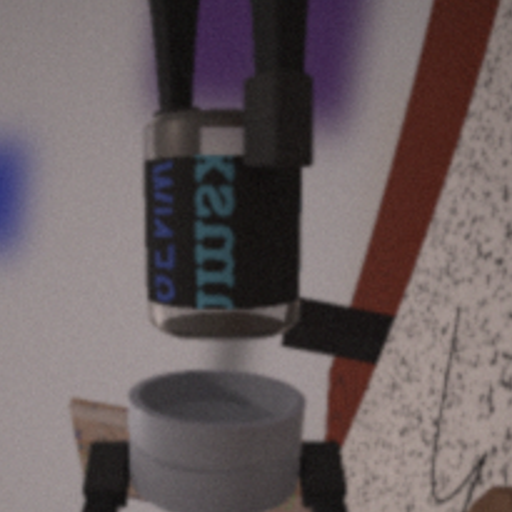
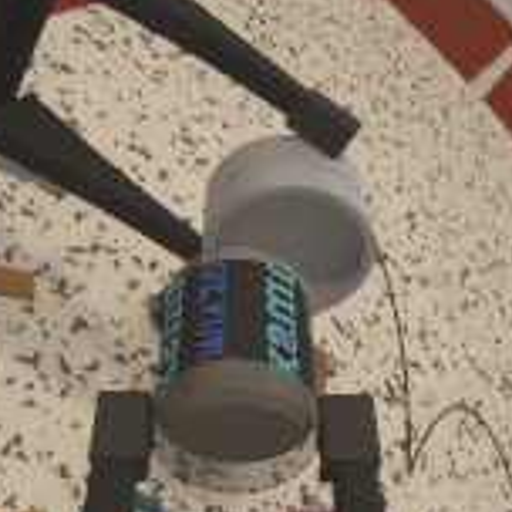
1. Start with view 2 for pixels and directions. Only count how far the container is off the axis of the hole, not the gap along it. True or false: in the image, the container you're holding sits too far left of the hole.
True
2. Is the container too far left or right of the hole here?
left
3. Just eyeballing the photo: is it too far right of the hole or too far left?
It's too far left.
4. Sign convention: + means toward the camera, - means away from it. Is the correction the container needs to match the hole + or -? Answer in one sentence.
The correction is -.
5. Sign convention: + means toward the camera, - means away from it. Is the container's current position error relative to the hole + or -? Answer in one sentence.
The error is +.
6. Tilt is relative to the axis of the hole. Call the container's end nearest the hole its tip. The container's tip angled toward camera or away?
away
